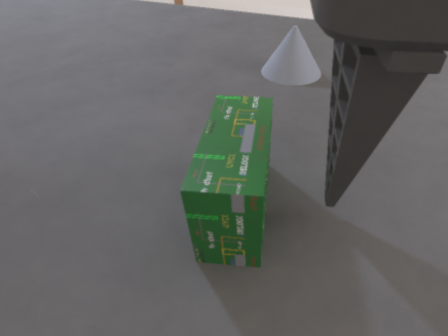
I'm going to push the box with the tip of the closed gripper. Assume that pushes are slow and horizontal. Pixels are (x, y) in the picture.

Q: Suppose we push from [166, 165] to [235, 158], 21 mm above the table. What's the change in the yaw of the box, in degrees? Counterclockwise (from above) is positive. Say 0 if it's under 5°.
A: -22
